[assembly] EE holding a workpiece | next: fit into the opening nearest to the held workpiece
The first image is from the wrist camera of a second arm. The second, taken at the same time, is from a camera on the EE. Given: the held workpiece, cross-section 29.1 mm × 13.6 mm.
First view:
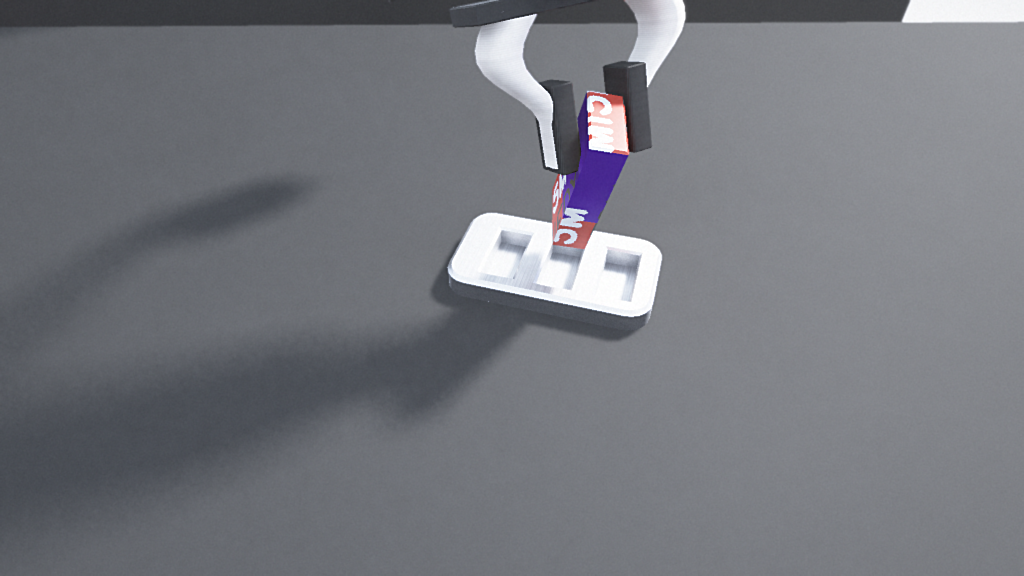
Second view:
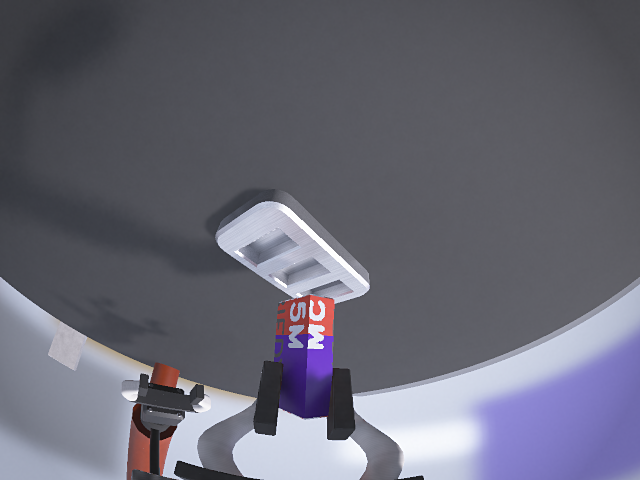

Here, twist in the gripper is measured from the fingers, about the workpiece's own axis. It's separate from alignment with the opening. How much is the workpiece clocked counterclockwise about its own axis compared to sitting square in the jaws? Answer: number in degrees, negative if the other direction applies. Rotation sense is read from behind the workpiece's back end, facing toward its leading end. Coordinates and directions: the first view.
-30
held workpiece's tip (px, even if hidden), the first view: [567, 220]
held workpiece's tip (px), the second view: [304, 300]
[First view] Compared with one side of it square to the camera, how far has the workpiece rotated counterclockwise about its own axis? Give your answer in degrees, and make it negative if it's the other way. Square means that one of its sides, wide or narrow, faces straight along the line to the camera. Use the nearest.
17
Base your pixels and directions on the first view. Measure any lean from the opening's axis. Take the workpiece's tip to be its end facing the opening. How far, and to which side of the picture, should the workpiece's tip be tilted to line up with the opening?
12° to the right
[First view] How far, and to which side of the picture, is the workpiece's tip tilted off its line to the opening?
12° to the left
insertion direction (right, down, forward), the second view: [0.06, -0.75, 0.66]
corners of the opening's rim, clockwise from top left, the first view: [553, 237], [584, 243], [569, 288], [536, 281]
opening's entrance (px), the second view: [298, 273]
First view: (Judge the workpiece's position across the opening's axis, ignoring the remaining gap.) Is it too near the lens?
No
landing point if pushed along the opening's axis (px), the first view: [565, 252]
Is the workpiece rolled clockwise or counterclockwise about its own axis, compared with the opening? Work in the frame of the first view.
counterclockwise
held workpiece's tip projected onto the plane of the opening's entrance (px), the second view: [307, 270]
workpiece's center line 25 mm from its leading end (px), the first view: [584, 179]
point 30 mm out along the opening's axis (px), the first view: [565, 205]
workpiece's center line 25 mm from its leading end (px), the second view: [301, 351]
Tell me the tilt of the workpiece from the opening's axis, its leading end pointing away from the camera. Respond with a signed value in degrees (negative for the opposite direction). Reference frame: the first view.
11
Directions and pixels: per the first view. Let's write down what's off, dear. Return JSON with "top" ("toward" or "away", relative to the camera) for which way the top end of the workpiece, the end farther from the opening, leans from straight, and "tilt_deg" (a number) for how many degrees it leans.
{"top": "toward", "tilt_deg": 11}
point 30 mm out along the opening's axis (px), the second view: [291, 325]
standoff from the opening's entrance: 17.8 mm
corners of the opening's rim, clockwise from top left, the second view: [270, 275], [311, 258], [328, 272], [287, 287]
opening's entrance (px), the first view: [561, 261]
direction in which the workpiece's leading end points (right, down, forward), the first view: [-0.17, 0.54, 0.82]
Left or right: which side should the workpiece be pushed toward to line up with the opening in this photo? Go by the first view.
left
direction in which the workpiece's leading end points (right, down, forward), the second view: [0.04, -0.90, 0.43]
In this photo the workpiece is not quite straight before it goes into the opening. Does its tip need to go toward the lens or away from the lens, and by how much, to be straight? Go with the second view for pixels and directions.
Away from the lens, 16°
